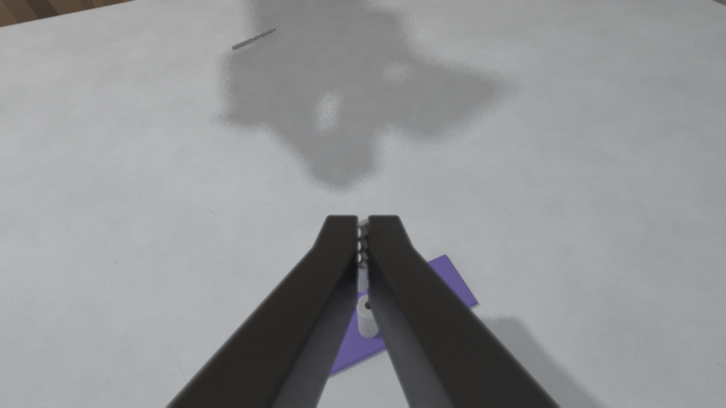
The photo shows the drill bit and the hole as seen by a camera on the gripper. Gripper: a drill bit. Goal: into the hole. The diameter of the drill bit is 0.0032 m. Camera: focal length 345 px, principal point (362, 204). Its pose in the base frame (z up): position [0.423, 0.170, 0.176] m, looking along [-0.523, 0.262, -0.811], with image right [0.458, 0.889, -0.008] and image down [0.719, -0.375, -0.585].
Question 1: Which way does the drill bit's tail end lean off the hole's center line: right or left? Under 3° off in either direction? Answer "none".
none
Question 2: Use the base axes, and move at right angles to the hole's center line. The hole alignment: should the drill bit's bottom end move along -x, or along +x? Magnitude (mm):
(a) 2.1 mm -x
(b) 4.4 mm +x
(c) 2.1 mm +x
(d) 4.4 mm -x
c
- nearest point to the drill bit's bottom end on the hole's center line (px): (369, 291)
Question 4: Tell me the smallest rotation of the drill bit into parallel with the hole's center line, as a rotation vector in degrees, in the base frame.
[0, -1, 0]
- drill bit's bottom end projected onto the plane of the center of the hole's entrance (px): (363, 302)
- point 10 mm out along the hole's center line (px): (369, 296)
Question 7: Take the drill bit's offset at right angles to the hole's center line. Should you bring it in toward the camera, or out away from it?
In toward the camera
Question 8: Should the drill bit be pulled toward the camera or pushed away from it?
pulled
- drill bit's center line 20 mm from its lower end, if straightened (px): (362, 266)
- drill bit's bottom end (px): (362, 289)
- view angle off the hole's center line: 19°
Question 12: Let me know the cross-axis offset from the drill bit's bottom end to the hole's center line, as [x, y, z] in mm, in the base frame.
[2.1, 1.6, 0.0]
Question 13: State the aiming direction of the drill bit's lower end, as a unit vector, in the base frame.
[-0.02, 0.00, -1.00]
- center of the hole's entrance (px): (368, 305)
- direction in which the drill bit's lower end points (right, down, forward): [0.00, 0.57, 0.82]
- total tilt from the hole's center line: 1°
